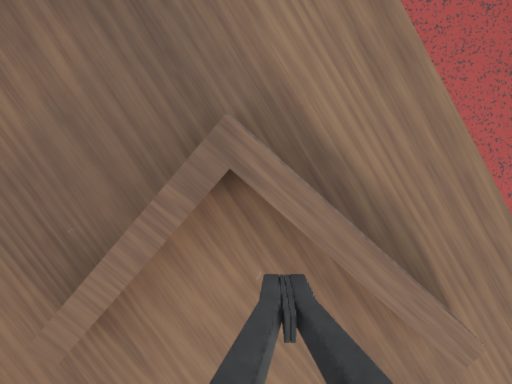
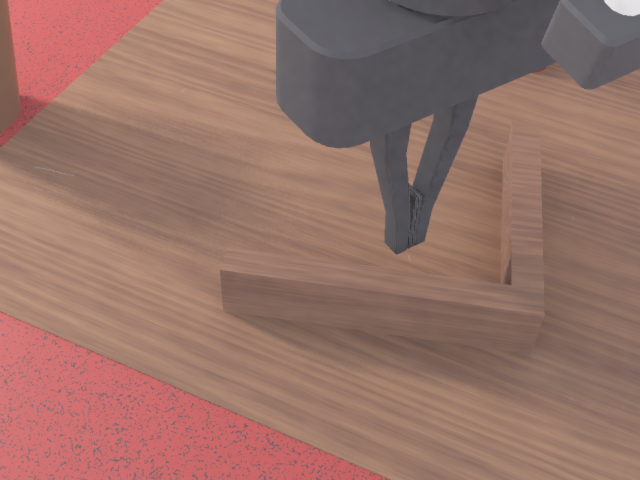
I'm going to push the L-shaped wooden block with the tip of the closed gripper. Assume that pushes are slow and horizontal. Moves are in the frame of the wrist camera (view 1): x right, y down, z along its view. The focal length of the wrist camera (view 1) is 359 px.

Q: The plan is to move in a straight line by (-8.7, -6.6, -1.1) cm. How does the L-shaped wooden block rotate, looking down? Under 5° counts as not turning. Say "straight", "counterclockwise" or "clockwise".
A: straight
